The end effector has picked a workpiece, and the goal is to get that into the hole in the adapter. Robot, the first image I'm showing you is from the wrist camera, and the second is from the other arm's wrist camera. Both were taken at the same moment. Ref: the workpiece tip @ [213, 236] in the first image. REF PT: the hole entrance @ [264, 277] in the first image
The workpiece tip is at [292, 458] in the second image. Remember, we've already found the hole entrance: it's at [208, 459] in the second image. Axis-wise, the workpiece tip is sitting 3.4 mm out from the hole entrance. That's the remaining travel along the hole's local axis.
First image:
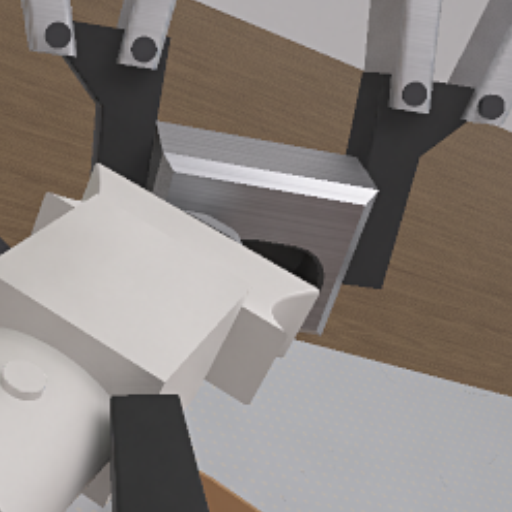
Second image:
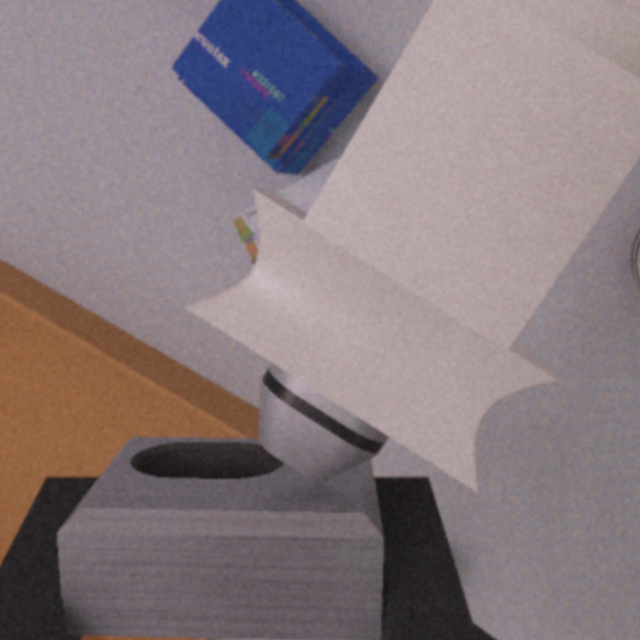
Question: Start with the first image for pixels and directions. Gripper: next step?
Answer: Tilt the workpiece's tail end 26° right and 17° farther from the camera, pivoting on its leading end. Roll it 8° counterclockwise, as seen from its tail end. Move the workpiece 6.4 mm right and 13.6 mm farther from the camera. Then guide it straight in.
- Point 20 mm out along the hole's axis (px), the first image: [286, 341]
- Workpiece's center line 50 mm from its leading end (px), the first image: [75, 361]
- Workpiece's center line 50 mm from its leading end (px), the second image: [507, 119]
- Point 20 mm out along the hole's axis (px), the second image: [205, 322]
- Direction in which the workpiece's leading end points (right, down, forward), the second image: [-0.51, 0.83, 0.22]
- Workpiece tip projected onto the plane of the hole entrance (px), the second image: [292, 482]
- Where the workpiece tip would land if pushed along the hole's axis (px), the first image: [211, 227]
